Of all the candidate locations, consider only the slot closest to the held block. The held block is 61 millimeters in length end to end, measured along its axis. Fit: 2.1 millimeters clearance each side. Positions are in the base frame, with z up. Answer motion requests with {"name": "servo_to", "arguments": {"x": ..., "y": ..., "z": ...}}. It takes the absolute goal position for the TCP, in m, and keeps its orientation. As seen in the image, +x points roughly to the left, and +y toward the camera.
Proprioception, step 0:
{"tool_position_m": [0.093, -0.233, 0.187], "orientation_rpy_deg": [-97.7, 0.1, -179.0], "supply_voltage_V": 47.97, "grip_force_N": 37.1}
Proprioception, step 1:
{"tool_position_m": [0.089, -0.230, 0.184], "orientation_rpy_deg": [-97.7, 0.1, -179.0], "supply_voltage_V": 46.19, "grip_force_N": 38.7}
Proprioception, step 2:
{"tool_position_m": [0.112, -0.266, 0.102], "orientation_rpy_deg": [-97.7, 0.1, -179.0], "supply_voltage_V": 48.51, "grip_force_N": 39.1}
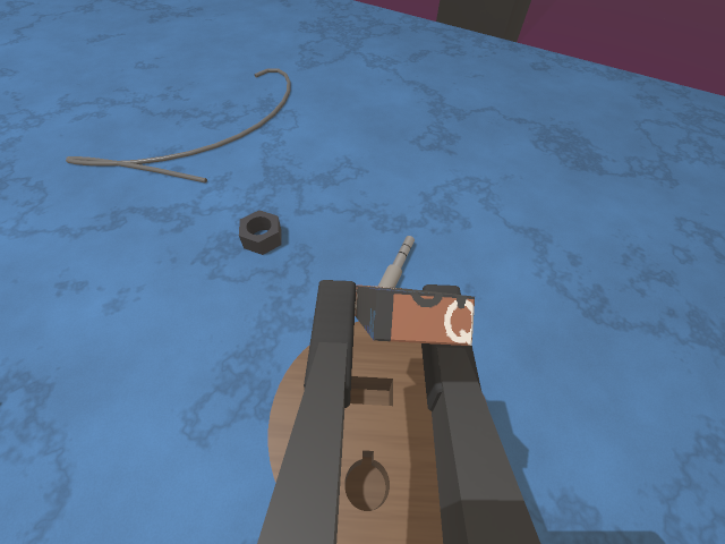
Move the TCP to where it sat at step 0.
{"name": "servo_to", "arguments": {"x": 0.093, "y": -0.233, "z": 0.187}}

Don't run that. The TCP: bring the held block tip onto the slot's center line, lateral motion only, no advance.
{"name": "servo_to", "arguments": {"x": 0.110, "y": -0.253, "z": 0.102}}

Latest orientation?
[-97.7, 0.1, -179.0]
